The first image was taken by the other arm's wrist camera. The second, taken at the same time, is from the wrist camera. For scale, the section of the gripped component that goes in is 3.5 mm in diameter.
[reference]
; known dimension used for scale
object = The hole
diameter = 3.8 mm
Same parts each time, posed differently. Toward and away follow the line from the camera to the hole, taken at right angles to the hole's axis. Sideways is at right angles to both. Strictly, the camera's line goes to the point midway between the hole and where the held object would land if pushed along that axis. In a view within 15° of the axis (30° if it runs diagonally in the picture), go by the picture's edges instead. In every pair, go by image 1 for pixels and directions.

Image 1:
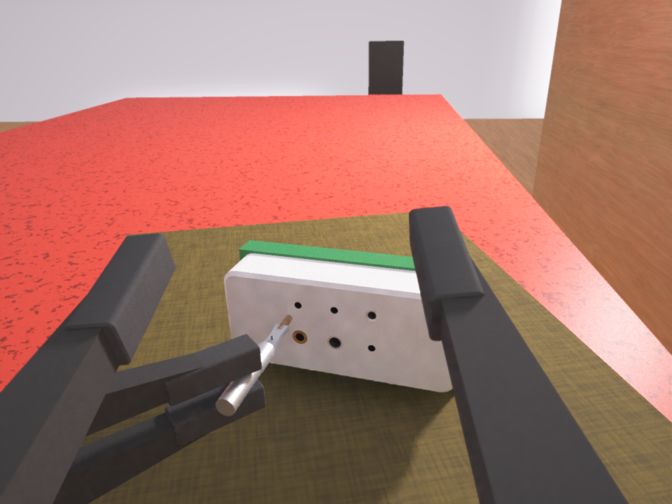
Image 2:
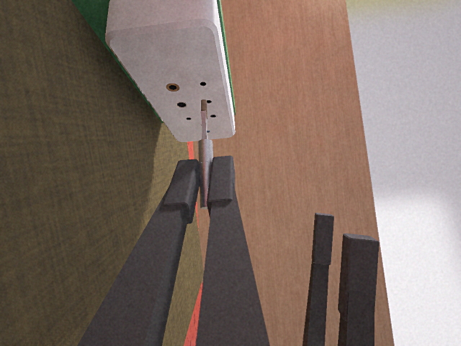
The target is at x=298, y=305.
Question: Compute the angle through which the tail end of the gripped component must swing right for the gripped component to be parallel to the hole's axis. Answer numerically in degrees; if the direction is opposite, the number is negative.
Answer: 0.0
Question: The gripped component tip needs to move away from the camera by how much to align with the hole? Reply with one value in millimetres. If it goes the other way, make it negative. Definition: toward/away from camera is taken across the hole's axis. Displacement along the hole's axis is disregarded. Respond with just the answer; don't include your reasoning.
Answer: 0.0
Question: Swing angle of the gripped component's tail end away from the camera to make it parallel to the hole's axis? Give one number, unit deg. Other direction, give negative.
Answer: 0.0
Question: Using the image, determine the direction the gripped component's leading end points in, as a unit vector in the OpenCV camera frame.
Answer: [0.28, -0.40, 0.87]

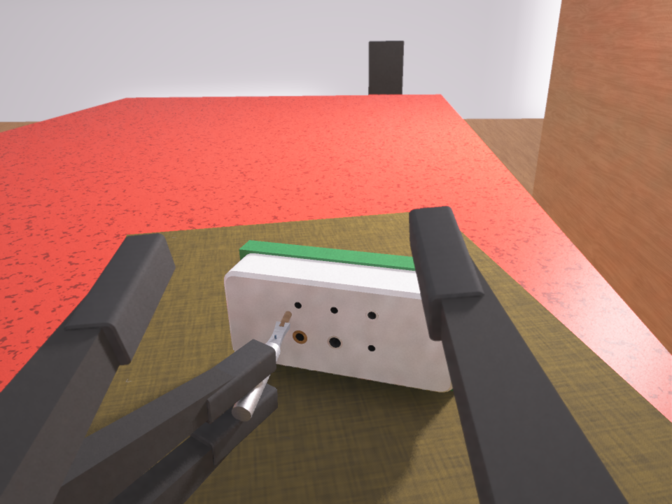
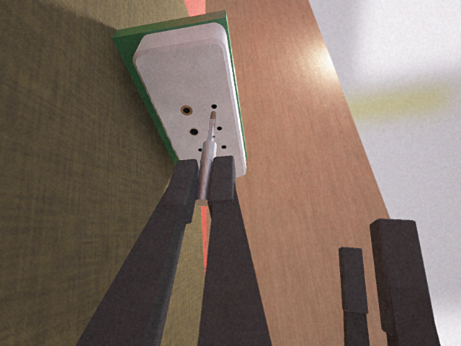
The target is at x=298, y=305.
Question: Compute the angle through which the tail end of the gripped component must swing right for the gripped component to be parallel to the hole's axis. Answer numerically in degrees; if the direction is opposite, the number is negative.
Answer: -6.9
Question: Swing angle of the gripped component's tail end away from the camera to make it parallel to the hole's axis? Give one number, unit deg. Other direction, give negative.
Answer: -1.0
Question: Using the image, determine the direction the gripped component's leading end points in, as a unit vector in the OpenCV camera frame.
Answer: [0.19, -0.48, 0.86]

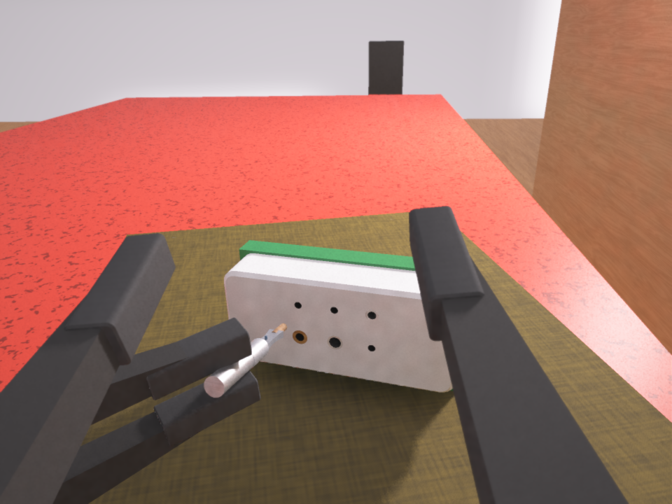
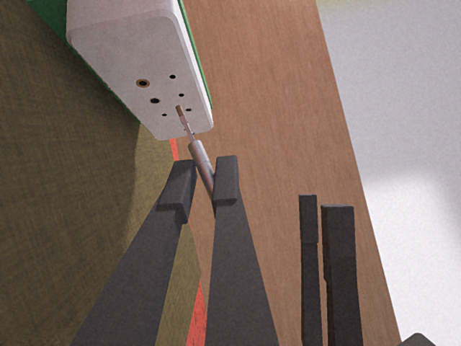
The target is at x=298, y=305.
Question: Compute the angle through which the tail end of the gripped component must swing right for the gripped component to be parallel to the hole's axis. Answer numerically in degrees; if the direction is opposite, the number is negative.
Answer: 6.7
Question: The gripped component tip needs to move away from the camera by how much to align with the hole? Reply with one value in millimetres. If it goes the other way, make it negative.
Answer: 1.1
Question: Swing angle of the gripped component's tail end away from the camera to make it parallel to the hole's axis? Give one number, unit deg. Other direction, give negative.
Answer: 11.8
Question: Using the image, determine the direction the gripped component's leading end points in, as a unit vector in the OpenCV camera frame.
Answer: [0.27, -0.18, 0.95]

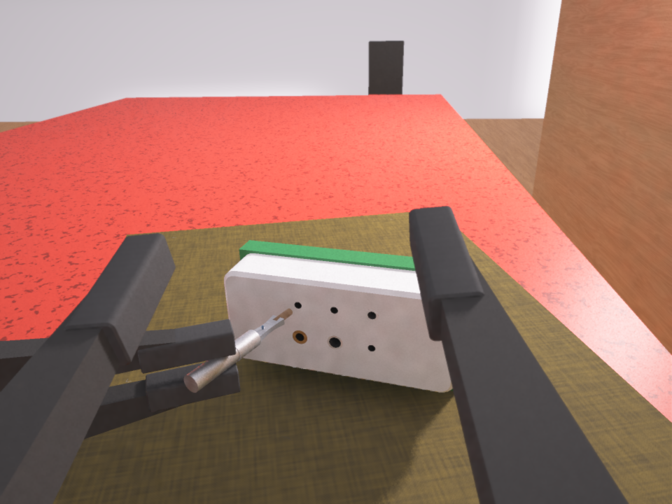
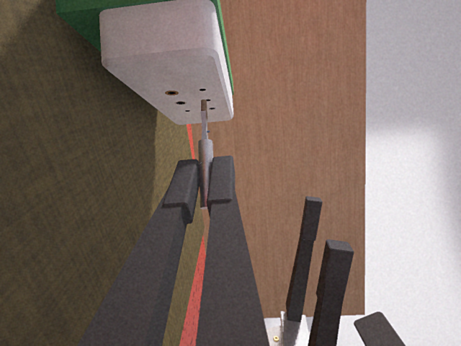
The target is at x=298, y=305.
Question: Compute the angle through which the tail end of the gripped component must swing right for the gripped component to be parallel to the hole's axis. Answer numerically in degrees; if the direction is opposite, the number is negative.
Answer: 13.2
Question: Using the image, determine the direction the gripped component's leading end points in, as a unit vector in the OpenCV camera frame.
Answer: [0.53, -0.35, 0.78]

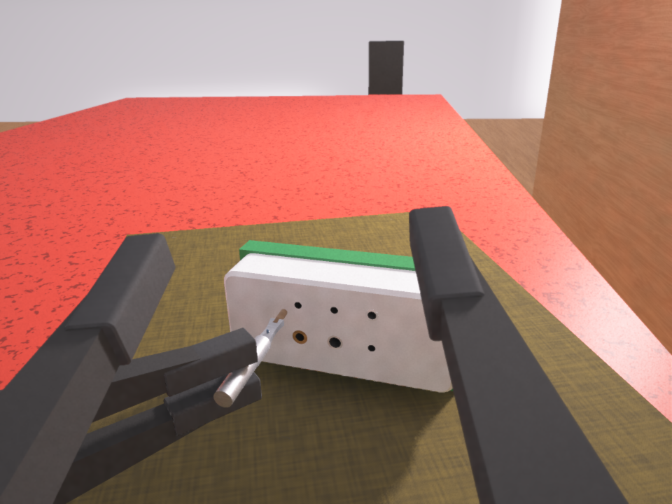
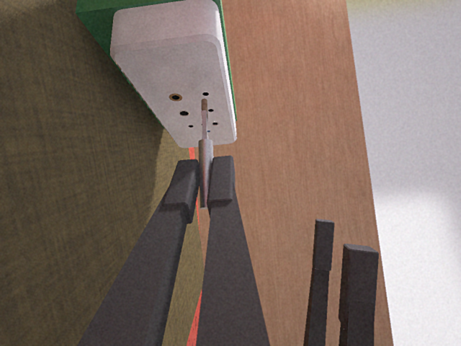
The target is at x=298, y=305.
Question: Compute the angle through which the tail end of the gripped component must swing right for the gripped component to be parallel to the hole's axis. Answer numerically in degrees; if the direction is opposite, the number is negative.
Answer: -1.0
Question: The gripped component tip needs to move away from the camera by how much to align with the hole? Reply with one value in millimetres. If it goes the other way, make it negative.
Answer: -2.6
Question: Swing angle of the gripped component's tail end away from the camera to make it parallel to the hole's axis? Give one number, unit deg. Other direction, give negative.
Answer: -0.1
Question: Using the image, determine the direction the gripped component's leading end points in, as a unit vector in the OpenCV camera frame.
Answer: [0.27, -0.41, 0.87]

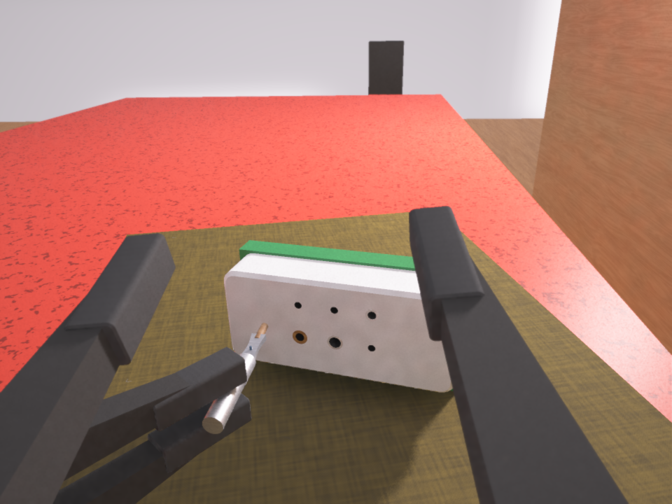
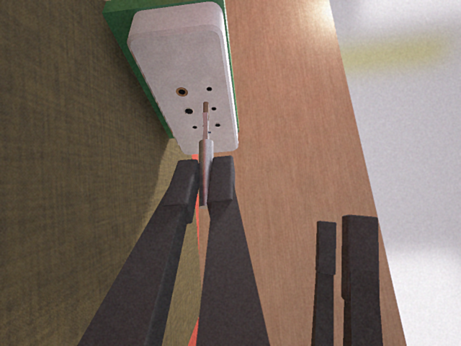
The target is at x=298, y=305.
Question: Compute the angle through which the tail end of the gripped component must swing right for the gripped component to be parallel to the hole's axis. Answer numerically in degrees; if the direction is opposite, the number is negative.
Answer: -6.4
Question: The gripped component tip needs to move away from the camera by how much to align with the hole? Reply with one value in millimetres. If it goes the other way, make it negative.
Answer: -5.0
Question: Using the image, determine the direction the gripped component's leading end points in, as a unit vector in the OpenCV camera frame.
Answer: [0.16, -0.42, 0.90]
